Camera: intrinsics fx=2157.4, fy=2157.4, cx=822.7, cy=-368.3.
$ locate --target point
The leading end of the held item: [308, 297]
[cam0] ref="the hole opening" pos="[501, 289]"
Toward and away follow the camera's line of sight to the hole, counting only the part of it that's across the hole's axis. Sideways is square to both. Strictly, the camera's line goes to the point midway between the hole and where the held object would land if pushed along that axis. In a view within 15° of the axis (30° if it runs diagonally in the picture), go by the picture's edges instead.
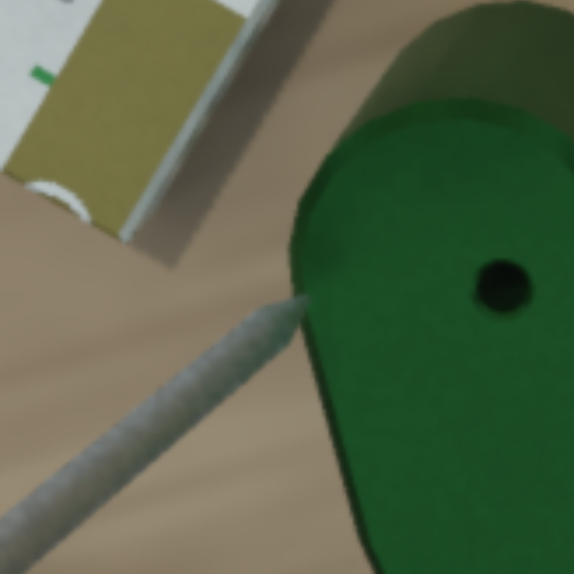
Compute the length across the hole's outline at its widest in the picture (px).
52

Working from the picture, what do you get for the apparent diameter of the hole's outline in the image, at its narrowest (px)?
51

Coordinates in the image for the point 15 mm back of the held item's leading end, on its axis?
[145, 433]

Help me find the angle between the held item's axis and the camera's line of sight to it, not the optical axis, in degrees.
39

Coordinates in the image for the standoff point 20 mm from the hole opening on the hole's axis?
[436, 460]

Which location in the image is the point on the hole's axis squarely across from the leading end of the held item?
[497, 301]

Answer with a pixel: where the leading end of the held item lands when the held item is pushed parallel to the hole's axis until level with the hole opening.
[316, 285]

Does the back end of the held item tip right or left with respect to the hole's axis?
Left

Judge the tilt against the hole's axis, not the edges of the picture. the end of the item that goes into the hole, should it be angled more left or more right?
left

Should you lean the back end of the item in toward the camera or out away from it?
toward

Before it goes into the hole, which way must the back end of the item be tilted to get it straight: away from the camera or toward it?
The back end must be tilted 11° toward the camera.
